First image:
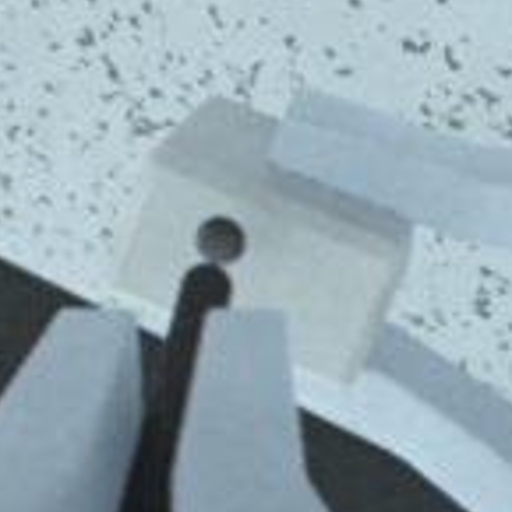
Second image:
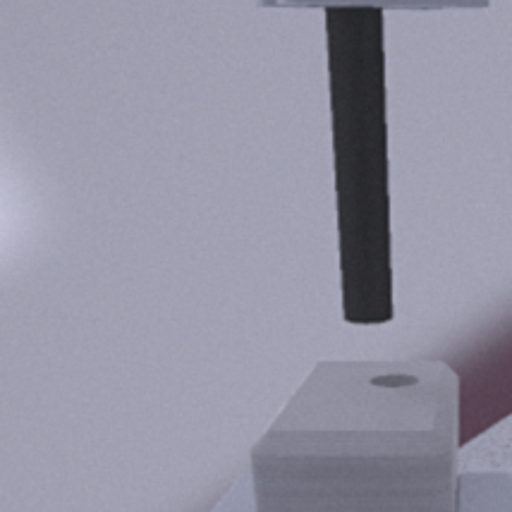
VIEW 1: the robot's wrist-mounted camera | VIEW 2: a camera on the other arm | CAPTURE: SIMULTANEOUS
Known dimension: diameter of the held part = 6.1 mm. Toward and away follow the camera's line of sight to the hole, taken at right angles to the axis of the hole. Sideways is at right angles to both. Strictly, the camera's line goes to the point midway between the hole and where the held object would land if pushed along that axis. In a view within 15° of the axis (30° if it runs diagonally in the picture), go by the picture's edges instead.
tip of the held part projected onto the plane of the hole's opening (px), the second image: x=371, y=382
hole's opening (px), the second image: x=394, y=380
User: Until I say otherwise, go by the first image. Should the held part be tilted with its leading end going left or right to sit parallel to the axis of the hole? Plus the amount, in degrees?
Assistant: right, 7 deg
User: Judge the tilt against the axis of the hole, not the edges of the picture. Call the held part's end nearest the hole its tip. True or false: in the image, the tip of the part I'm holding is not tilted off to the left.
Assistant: False
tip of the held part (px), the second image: x=368, y=317
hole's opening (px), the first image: x=220, y=241
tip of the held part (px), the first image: x=206, y=286
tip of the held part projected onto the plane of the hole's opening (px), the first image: x=220, y=264
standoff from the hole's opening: 8.3 mm
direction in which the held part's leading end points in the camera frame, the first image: [0.01, -0.37, 0.93]
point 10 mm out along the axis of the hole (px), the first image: x=204, y=267
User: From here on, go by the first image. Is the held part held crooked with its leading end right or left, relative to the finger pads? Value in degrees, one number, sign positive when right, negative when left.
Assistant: 0
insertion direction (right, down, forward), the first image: [0.13, -0.34, 0.93]
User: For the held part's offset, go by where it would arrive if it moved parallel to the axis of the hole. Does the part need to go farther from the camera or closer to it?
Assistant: Closer to the camera, by 2.7 mm.
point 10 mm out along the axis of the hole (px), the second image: x=392, y=301
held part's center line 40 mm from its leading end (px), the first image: x=168, y=457
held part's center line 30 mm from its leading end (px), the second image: x=355, y=44
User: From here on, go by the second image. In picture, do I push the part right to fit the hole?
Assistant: Yes
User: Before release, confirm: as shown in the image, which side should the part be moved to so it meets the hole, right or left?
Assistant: Right
